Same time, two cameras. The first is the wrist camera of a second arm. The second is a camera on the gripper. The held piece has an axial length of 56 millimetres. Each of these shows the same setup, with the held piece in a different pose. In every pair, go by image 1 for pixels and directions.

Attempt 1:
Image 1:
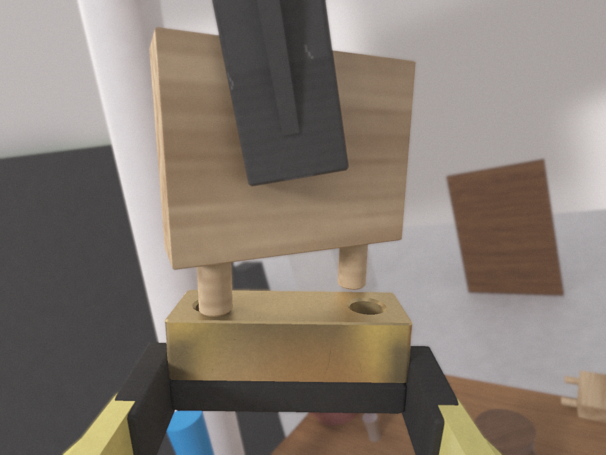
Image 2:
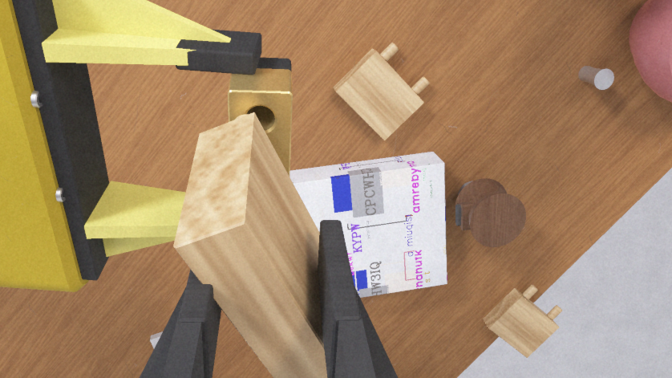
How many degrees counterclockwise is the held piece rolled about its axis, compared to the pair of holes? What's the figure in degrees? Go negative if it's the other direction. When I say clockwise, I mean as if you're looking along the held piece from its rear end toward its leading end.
25

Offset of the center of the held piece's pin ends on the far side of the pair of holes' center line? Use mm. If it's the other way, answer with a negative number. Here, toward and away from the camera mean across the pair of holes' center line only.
4.2

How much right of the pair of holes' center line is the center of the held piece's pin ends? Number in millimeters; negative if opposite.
0.0

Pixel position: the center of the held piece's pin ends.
[289, 296]

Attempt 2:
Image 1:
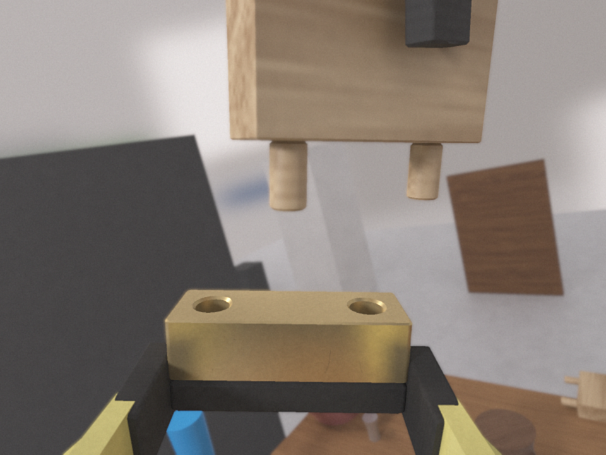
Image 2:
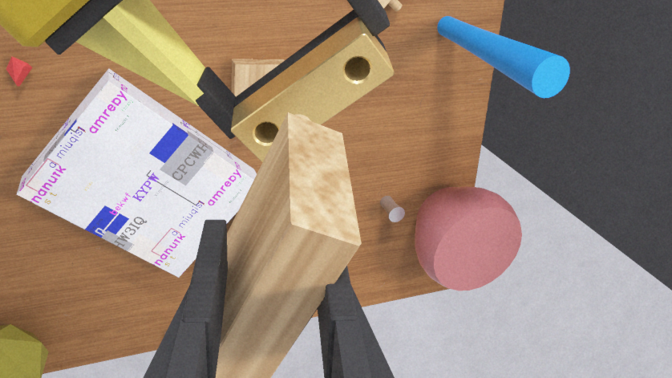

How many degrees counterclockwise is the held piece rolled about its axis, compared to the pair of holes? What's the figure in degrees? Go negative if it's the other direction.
27

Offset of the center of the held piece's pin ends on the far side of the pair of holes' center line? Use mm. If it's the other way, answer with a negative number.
1.9

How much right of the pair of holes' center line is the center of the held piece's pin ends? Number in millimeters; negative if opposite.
16.1

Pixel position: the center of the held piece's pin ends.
[361, 203]

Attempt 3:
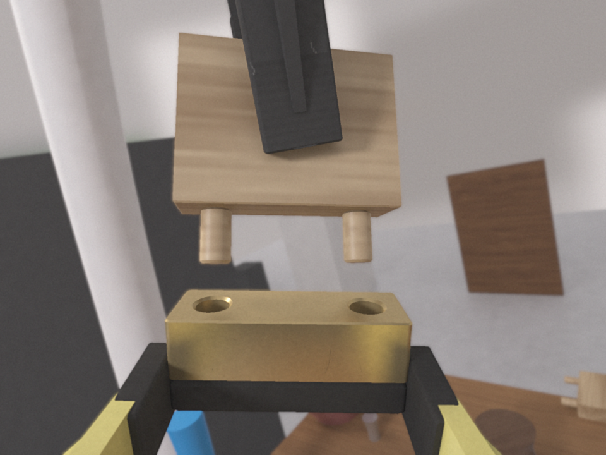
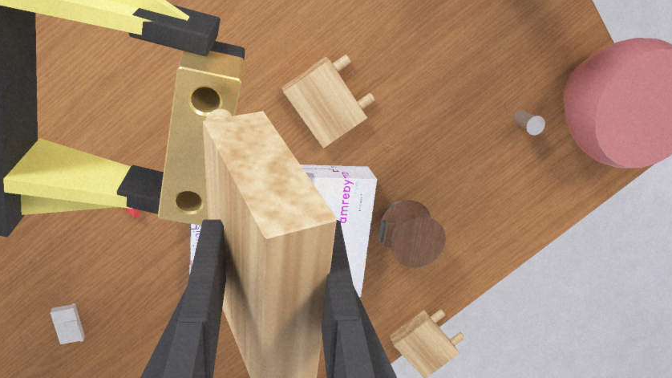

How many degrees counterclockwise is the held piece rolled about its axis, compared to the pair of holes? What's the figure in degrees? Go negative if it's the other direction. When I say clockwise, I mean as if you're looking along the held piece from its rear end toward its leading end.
11

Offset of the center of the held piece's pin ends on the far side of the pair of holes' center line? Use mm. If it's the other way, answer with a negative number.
7.7

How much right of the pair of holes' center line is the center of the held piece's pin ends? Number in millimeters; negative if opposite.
0.0

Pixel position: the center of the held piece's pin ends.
[289, 262]

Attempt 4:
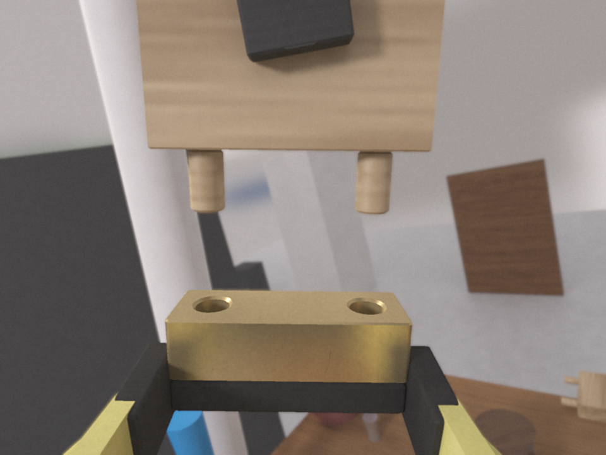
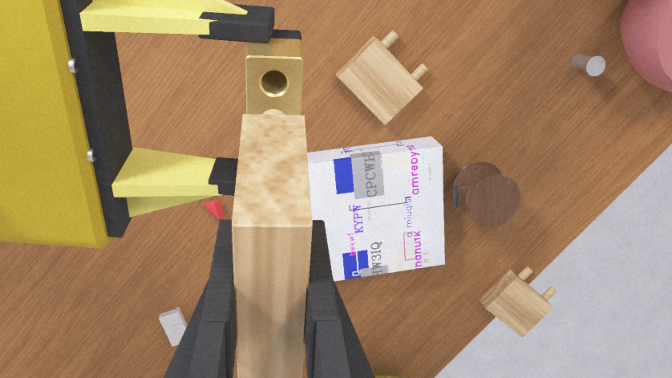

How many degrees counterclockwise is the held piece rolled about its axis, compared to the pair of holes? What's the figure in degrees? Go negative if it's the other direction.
0

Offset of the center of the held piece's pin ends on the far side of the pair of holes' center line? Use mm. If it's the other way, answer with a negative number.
0.0

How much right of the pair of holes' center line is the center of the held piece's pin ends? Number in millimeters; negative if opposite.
0.0

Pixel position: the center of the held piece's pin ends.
[290, 211]
